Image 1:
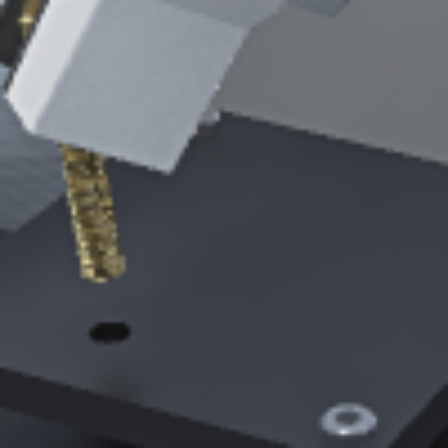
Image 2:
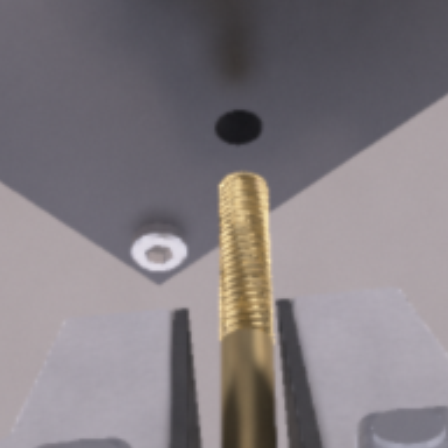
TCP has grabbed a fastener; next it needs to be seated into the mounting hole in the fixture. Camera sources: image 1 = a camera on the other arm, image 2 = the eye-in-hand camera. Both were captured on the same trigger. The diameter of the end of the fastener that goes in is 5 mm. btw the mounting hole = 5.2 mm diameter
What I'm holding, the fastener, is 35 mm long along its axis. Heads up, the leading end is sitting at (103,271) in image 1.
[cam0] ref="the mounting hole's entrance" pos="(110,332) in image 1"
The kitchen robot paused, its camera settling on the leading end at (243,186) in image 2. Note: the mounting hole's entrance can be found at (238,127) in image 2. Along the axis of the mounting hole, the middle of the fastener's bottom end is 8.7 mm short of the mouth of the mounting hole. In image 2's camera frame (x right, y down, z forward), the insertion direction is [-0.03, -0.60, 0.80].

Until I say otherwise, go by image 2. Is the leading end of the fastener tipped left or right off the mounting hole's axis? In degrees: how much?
Right, 2°
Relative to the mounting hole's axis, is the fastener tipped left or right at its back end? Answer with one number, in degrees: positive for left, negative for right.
2
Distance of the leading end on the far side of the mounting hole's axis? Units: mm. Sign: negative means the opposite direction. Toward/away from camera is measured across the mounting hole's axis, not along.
0.1
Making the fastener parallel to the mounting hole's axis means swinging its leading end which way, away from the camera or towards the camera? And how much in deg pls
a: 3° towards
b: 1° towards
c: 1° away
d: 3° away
d
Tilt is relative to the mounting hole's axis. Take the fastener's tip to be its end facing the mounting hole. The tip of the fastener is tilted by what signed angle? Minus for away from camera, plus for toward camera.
+3°
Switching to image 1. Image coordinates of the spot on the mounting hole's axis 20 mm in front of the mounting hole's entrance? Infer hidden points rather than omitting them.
(95,188)
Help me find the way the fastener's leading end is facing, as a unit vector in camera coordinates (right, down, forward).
[0.02, 0.83, 0.56]
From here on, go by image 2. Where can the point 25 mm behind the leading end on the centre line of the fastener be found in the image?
(248,408)
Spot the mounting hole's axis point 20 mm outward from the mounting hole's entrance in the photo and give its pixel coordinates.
(248,272)
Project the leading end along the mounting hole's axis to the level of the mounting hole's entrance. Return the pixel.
(239,128)
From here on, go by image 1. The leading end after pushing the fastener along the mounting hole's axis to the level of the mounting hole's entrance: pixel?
(109,332)
